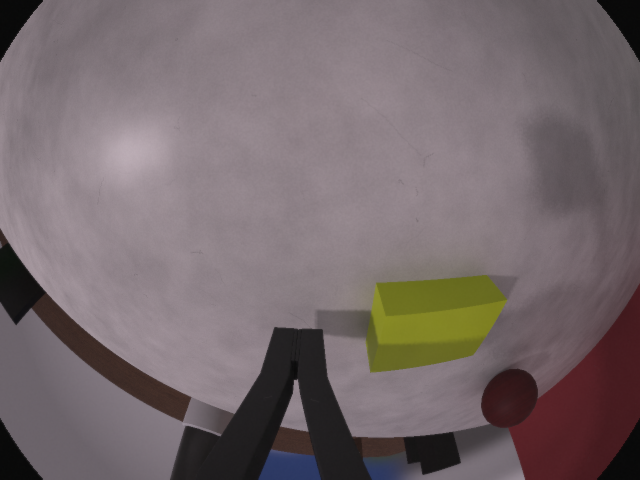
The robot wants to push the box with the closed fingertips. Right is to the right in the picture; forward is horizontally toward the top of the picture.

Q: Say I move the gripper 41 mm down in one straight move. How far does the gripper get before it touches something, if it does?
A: About 16 mm

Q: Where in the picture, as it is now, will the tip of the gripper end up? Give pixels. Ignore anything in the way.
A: (304, 288)

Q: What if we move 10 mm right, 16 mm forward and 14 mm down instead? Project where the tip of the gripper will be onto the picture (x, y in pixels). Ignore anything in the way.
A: (319, 298)

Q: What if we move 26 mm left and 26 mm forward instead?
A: (236, 299)

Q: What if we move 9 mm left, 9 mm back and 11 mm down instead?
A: (284, 333)

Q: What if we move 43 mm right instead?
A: (384, 338)
